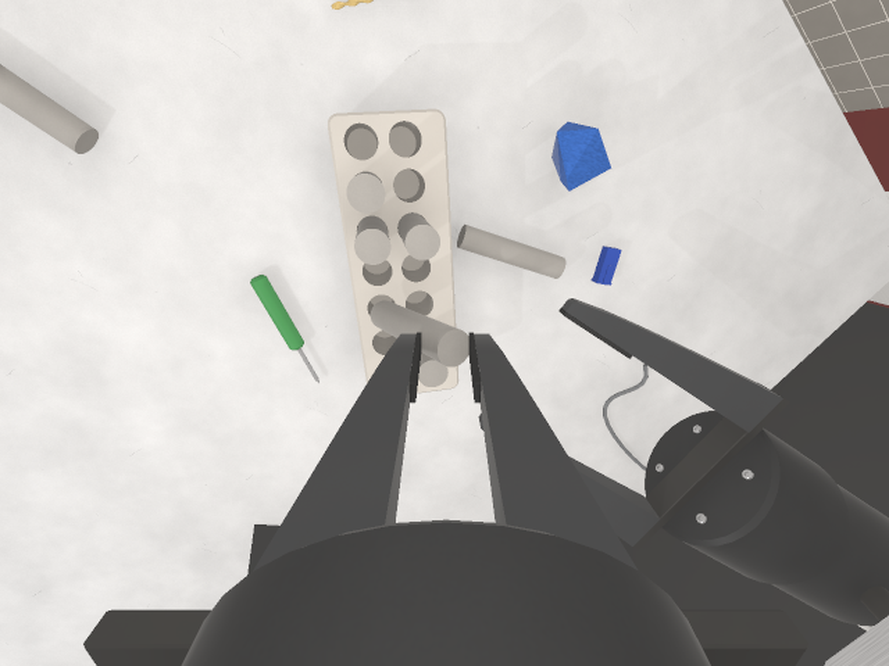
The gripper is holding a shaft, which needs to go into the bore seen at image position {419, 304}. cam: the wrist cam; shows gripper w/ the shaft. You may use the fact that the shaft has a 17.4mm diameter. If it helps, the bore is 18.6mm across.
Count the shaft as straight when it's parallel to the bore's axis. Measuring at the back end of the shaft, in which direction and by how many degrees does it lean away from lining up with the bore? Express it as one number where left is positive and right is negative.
-21.7°

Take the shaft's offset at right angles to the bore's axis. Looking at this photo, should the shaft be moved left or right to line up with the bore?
It should be moved right.

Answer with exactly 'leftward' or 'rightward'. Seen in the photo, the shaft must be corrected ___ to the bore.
rightward

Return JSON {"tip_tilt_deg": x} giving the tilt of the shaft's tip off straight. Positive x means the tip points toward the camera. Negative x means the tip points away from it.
{"tip_tilt_deg": -3.2}

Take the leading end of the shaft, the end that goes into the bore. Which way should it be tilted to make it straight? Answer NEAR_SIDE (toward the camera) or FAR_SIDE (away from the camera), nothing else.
NEAR_SIDE
